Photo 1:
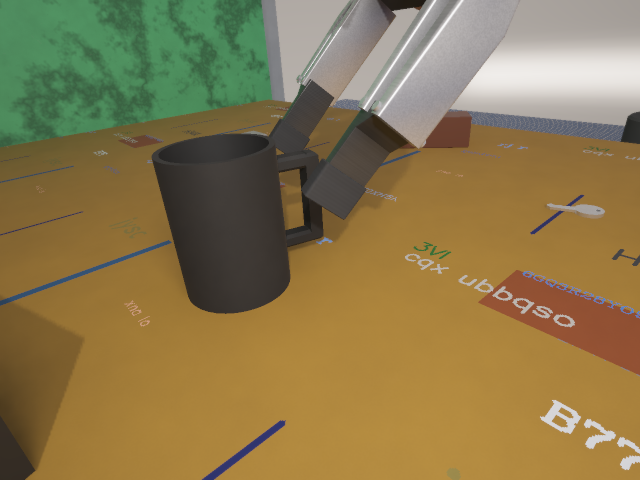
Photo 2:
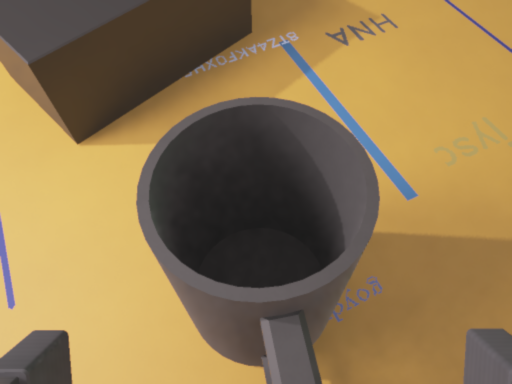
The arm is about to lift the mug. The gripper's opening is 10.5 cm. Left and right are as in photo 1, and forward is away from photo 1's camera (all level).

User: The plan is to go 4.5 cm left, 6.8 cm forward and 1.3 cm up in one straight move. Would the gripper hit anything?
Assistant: Yes
